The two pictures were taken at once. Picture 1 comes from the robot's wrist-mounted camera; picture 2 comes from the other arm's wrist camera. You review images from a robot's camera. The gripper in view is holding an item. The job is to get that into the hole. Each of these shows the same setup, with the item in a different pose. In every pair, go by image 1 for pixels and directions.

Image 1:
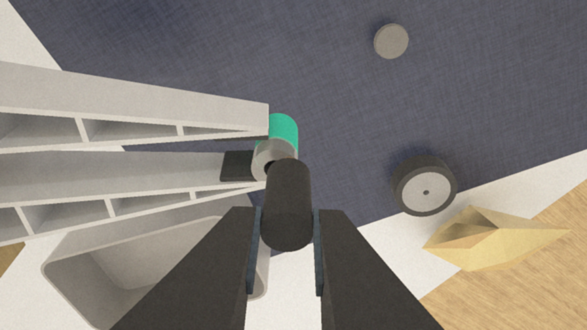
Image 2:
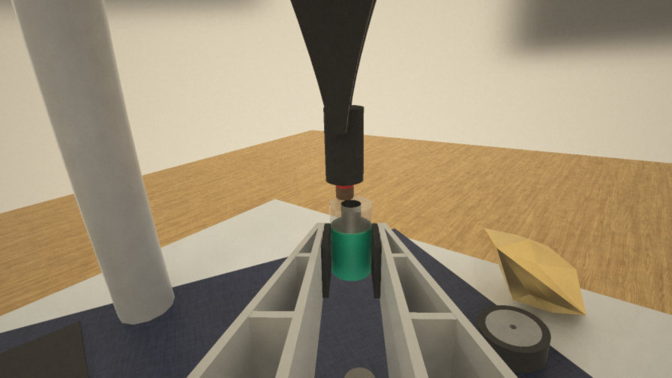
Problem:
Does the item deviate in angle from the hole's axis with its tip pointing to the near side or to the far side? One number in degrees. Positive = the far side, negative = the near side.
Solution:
0
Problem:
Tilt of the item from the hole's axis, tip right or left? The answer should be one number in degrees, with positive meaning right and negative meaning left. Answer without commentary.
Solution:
0
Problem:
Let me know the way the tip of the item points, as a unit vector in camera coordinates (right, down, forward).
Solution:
[0.01, -0.54, 0.84]

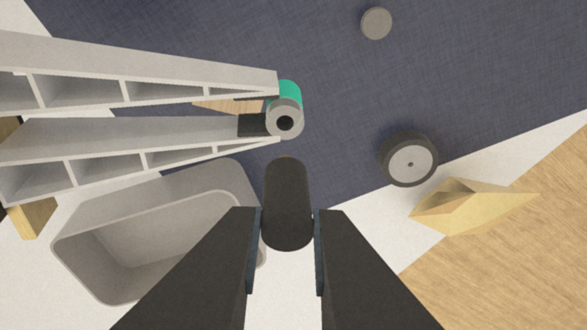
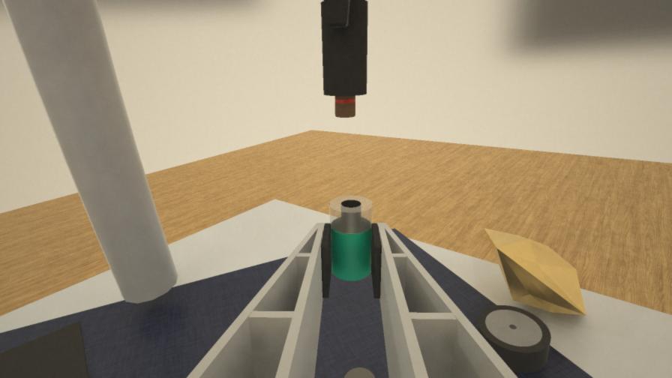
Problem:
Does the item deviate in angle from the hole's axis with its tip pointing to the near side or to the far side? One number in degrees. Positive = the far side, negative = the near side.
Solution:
0
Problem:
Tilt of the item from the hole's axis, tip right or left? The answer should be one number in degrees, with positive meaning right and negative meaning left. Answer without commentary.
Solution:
0
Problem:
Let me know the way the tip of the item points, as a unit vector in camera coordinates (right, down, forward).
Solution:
[-0.04, -0.56, 0.83]

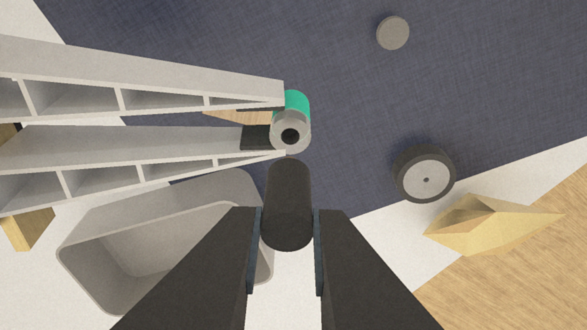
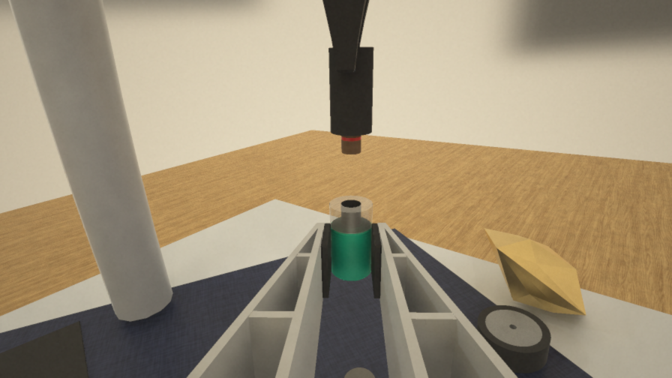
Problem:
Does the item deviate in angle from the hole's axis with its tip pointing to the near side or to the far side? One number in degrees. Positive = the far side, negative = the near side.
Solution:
0
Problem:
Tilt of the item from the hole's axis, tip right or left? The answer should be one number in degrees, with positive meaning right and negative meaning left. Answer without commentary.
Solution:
0
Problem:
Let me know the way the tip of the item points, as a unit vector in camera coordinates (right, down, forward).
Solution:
[0.01, -0.54, 0.84]

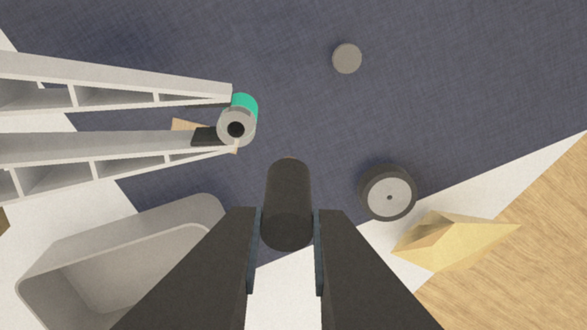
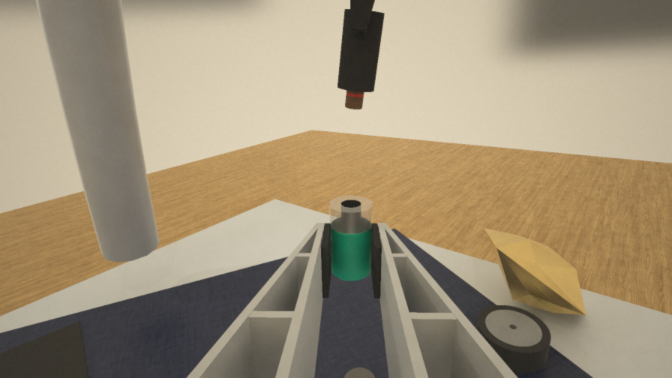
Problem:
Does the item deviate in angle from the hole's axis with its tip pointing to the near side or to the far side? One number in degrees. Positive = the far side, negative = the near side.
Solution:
-7
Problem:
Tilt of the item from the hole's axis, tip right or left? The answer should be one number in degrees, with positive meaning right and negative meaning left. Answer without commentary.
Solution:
3
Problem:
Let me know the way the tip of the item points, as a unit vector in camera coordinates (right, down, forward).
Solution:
[0.01, -0.54, 0.84]

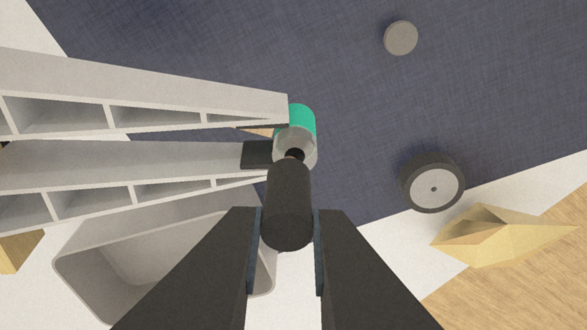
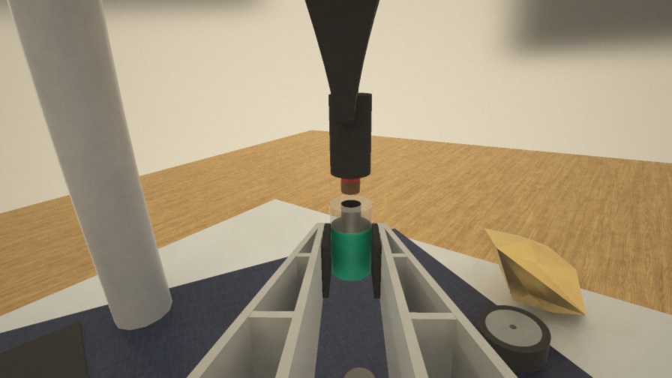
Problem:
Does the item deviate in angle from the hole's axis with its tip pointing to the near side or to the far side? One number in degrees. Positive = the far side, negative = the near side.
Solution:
0
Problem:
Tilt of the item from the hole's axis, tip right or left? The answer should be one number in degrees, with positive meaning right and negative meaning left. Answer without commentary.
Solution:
0
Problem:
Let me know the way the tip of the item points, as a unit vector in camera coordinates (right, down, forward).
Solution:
[0.01, -0.54, 0.84]
